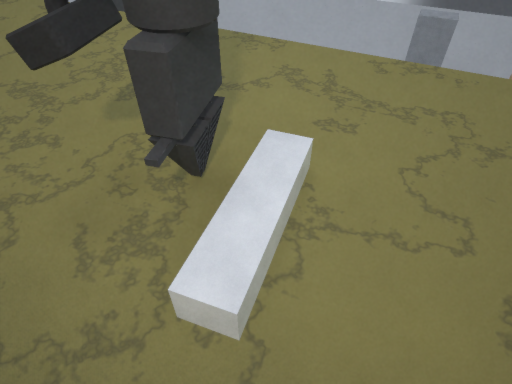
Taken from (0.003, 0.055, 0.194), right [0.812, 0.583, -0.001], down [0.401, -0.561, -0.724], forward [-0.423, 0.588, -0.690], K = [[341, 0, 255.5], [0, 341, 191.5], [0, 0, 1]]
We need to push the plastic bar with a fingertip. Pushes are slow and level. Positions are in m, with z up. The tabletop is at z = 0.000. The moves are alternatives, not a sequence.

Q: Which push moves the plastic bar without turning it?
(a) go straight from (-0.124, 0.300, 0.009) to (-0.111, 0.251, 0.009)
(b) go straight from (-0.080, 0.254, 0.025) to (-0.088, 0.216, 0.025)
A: (a)

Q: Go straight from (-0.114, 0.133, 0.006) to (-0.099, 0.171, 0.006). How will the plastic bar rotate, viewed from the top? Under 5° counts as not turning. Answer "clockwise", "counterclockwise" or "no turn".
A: counterclockwise

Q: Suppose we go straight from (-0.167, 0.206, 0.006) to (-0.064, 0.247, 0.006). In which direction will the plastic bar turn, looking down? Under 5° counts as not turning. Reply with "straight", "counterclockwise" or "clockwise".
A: clockwise
